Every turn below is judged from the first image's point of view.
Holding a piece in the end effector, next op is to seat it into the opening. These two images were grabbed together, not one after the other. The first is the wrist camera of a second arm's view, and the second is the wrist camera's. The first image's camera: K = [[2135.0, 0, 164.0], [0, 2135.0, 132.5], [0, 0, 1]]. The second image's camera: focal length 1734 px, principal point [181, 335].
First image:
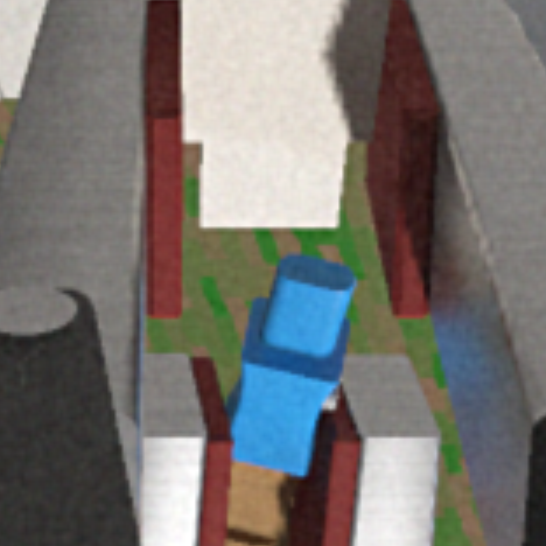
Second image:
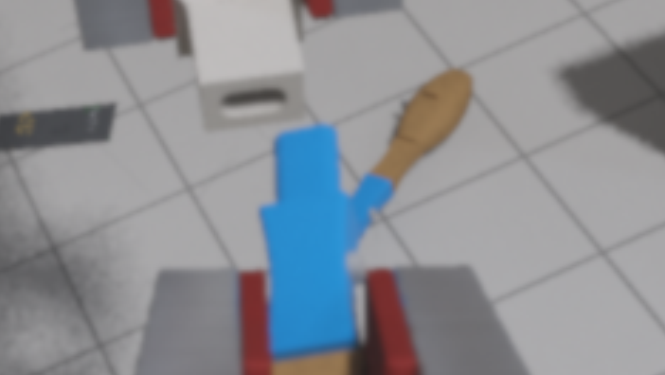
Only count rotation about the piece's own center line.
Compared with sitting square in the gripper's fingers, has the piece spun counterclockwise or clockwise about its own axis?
Clockwise

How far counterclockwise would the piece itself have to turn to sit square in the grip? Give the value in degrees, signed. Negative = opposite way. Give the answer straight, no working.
15.1

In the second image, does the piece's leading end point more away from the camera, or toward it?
Away

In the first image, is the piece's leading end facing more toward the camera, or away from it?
Toward
